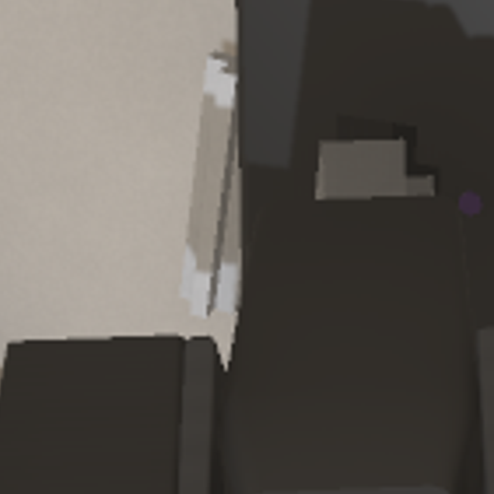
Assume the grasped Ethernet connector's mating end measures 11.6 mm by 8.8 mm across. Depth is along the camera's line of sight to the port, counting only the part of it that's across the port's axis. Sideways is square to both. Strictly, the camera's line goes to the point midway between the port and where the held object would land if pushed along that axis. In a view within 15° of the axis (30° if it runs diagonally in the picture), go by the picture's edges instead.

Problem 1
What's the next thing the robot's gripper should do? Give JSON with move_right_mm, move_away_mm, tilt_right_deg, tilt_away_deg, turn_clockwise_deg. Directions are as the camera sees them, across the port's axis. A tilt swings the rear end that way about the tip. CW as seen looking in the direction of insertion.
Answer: {"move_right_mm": -0.5, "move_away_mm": 1.3, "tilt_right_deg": -15, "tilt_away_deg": 12, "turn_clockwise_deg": 4}
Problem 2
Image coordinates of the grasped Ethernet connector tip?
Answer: (366, 205)
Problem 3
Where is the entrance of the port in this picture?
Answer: (375, 185)
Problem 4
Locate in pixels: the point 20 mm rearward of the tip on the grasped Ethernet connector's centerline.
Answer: (361, 325)
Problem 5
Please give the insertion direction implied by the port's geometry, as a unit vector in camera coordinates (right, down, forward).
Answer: [0.29, -0.43, 0.85]
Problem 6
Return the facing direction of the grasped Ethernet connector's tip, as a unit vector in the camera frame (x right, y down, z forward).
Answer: [-0.04, -0.44, 0.90]
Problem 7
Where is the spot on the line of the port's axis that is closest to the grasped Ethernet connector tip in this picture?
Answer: (353, 212)
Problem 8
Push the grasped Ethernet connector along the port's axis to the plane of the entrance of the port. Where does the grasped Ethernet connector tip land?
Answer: (387, 178)
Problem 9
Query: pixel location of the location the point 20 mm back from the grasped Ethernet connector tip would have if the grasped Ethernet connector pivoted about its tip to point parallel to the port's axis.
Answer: (270, 323)
